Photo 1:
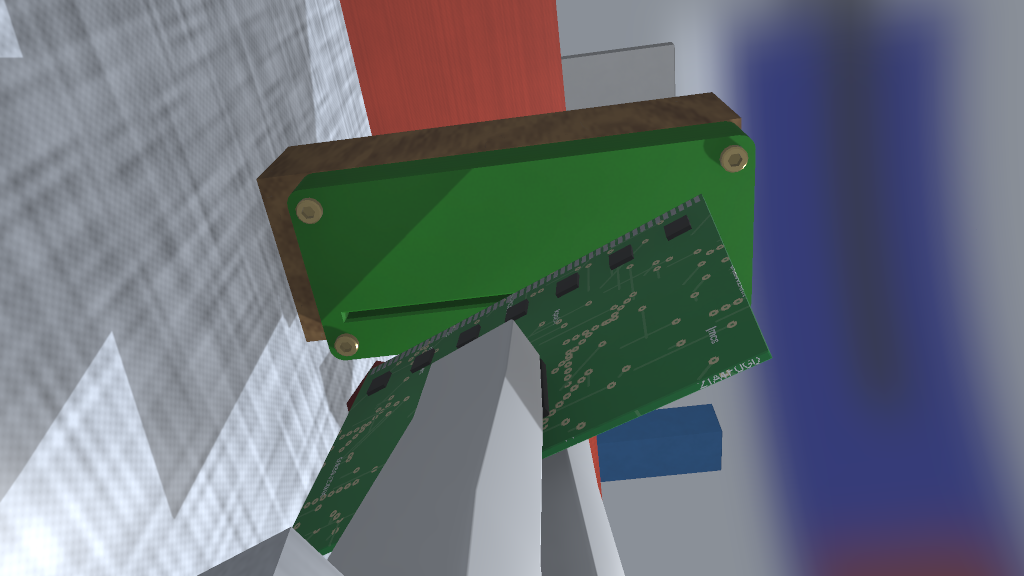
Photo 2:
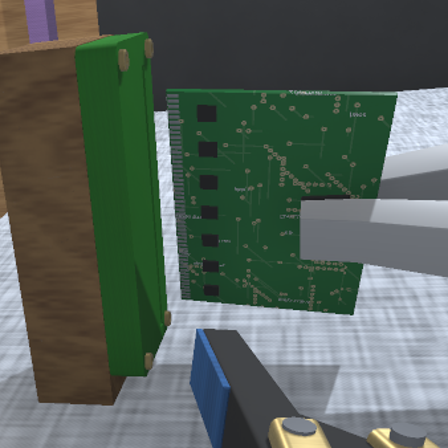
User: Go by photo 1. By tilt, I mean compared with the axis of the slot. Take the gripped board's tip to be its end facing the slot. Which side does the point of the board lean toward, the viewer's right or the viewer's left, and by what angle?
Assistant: The viewer's right, 5.3°
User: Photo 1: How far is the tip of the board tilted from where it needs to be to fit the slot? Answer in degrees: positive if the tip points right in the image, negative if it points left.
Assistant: +5.3°
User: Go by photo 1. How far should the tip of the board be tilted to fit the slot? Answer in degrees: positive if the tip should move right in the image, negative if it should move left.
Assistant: -5.3°
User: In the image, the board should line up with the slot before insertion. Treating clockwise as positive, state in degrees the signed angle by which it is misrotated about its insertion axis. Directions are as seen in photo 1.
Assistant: -25.4°
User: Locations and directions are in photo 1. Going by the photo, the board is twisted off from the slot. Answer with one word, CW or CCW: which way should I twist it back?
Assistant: CW
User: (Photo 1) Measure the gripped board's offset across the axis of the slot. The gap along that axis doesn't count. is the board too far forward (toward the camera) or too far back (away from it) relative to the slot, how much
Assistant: too far forward, 6.7 mm
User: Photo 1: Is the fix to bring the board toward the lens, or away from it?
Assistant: Away from the lens, 6.7 mm.
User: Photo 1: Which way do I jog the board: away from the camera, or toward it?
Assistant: away
